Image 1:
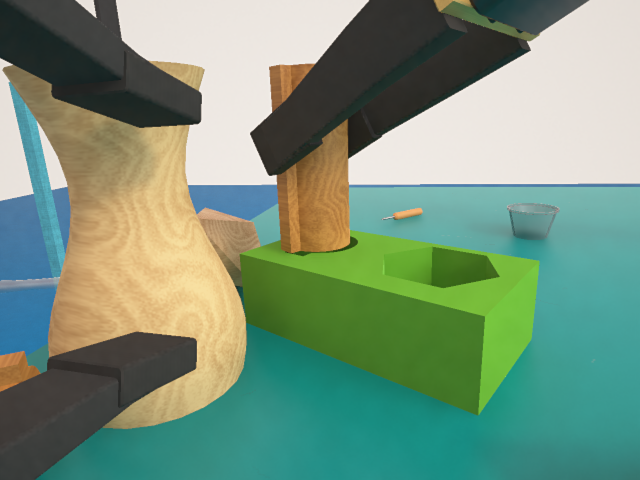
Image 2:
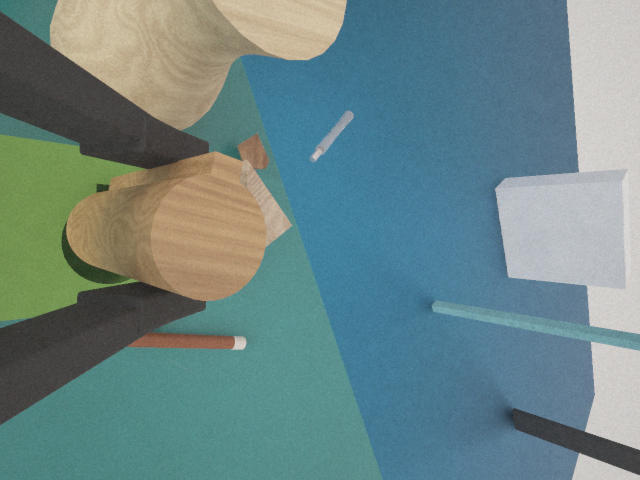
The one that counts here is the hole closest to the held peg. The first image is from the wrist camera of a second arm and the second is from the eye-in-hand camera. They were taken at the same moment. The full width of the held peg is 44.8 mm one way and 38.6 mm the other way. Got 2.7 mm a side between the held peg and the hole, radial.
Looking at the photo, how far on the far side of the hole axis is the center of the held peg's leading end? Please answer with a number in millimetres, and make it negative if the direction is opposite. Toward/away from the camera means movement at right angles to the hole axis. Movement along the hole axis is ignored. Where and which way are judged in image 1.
-5
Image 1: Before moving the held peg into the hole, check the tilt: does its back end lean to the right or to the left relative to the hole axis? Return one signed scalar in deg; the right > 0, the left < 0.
0
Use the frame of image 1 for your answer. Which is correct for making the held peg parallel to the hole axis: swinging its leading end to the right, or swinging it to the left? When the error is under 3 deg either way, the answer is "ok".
ok
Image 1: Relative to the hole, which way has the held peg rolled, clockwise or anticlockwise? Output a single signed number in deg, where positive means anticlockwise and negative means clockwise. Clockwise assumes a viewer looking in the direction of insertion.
-10
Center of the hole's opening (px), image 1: (323, 242)
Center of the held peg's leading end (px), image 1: (319, 242)
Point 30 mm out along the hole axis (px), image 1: (321, 196)
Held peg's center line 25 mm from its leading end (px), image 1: (317, 203)
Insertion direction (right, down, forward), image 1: [0.04, 0.96, 0.28]
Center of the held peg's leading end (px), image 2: (111, 229)
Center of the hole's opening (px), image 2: (112, 240)
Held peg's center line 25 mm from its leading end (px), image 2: (128, 231)
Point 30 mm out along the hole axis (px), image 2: (133, 243)
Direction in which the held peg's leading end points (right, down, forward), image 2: [-0.69, -0.03, 0.72]
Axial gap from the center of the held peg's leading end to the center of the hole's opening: 2 mm
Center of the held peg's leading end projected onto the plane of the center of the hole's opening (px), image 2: (110, 229)
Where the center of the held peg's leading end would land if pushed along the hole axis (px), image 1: (319, 244)
